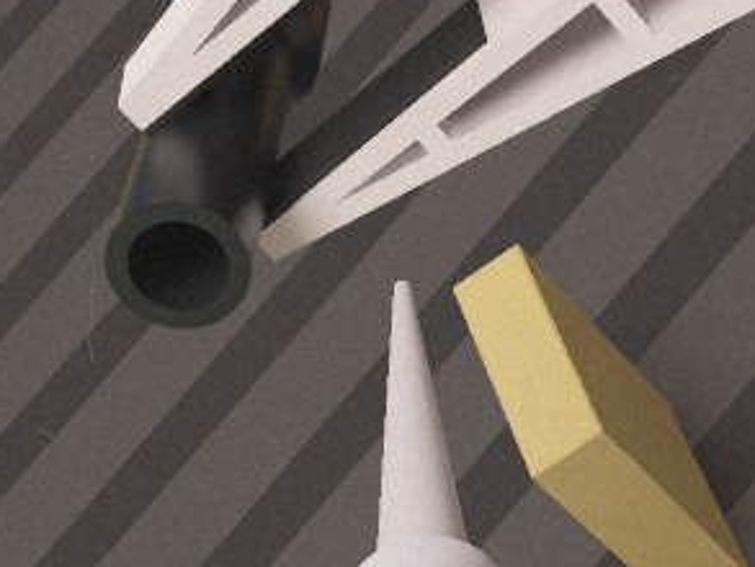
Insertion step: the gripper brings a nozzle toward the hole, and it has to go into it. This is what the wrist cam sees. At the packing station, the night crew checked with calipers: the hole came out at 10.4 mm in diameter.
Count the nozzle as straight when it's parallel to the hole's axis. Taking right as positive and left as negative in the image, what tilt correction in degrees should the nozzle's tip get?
5°

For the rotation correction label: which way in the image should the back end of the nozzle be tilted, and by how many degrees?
Left, 5°
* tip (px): (402, 287)
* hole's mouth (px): (178, 266)
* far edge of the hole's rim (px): (171, 309)
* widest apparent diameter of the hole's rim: 103 px
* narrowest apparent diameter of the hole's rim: 87 px
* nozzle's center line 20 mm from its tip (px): (410, 396)
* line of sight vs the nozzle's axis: 30°
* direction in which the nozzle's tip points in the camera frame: [-0.10, -0.55, 0.83]
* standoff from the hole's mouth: 4.1 mm
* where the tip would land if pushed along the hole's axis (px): (404, 267)
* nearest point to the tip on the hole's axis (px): (172, 286)
